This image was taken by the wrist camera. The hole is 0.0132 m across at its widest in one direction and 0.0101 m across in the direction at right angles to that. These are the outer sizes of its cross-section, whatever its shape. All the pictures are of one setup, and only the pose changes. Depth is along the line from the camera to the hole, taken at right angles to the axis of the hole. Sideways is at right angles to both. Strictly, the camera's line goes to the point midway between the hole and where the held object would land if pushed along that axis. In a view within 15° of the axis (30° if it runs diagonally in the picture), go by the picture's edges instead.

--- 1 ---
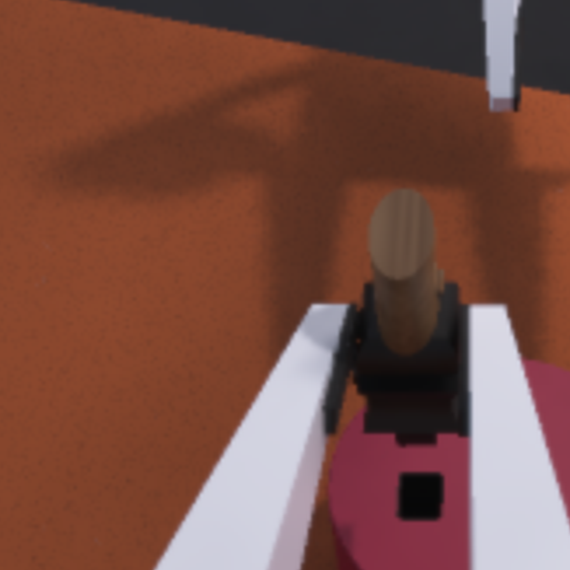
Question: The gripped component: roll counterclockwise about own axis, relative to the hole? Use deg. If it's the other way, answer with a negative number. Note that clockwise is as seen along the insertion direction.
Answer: 0
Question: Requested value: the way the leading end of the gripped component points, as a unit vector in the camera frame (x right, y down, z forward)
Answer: [-0.01, 0.65, 0.76]

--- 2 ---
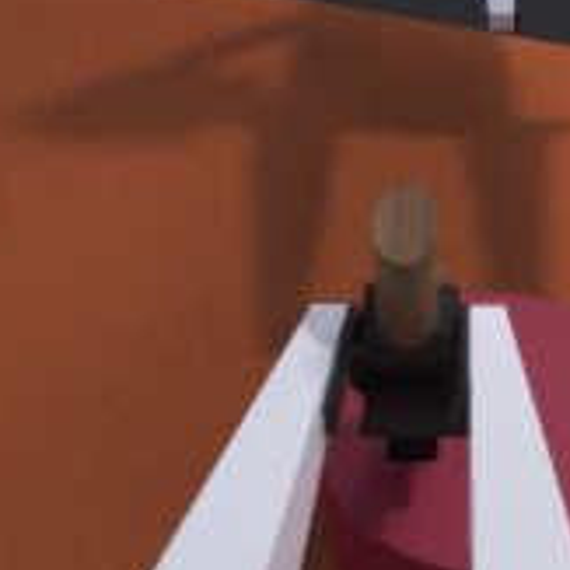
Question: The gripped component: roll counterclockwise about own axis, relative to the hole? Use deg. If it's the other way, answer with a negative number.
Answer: 0
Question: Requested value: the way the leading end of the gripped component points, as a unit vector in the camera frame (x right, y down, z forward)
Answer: [-0.03, 0.72, 0.70]

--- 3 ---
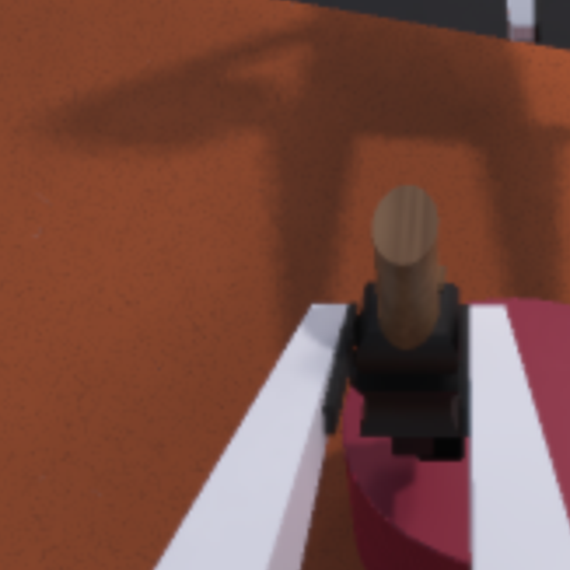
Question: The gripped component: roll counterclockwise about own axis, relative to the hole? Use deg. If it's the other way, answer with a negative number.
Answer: 0
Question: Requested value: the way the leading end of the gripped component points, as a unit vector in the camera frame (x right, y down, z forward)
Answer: [-0.03, 0.72, 0.70]

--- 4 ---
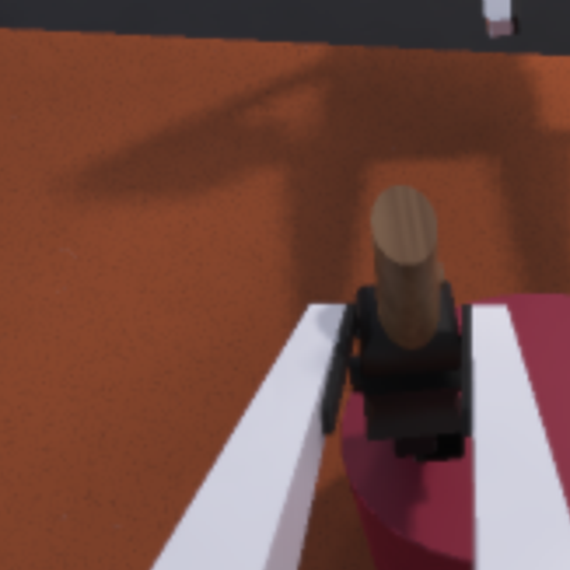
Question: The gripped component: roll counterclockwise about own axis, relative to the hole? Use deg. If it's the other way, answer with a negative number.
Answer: 8
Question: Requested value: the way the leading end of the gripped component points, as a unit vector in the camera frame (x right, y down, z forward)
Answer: [-0.03, 0.72, 0.70]

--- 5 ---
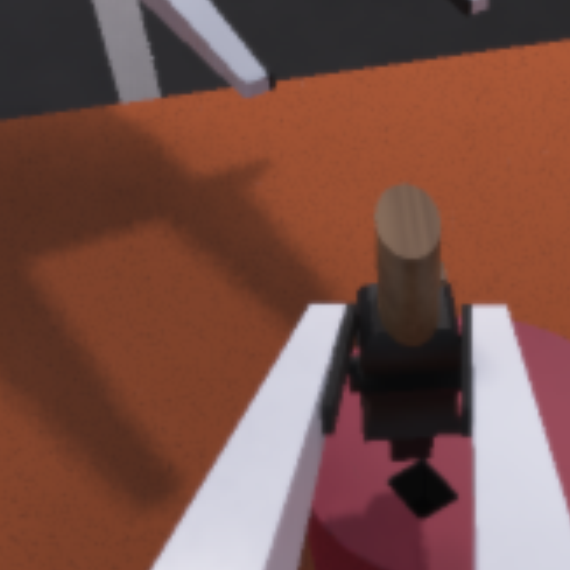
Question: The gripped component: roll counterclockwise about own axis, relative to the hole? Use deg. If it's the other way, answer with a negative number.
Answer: -30
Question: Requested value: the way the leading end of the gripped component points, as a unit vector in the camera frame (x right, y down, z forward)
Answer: [-0.05, 0.75, 0.66]

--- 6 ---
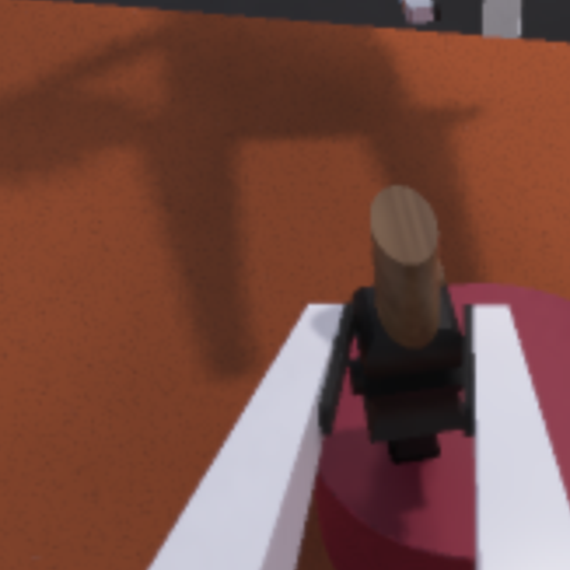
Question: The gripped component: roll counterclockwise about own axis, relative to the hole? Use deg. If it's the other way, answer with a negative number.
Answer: 0
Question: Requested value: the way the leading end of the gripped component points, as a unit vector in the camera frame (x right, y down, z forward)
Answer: [-0.03, 0.72, 0.70]

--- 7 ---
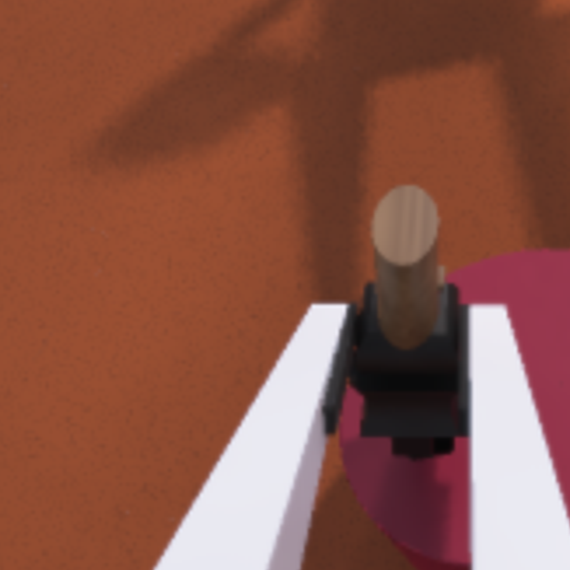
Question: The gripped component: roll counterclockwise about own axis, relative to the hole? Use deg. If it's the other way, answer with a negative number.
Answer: 0
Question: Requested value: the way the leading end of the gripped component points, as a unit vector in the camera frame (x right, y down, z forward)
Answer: [-0.03, 0.72, 0.70]
